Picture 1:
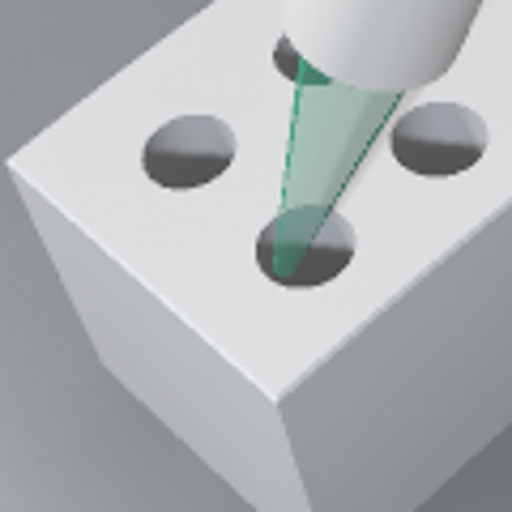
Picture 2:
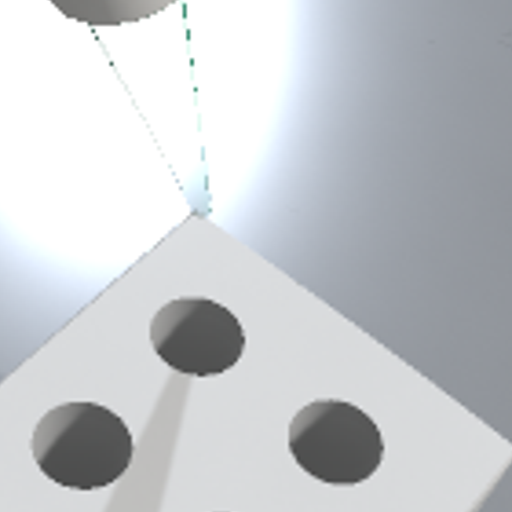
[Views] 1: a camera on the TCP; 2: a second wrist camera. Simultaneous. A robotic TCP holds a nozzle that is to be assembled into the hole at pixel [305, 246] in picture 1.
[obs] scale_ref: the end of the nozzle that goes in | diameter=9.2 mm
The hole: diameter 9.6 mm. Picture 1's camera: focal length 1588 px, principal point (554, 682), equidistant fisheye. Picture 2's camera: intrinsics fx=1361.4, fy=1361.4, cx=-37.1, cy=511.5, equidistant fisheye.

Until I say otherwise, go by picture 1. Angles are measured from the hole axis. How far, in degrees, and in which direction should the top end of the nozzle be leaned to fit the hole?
19° to the left
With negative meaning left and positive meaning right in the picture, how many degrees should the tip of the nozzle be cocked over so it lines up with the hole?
19°
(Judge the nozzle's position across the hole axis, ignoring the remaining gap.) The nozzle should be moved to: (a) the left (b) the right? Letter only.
b
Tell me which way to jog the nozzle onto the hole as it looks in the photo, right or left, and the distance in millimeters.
Right, 2.4 millimeters
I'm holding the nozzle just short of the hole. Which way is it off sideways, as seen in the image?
Left.
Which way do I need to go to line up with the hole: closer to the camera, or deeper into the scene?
Deeper into the scene.
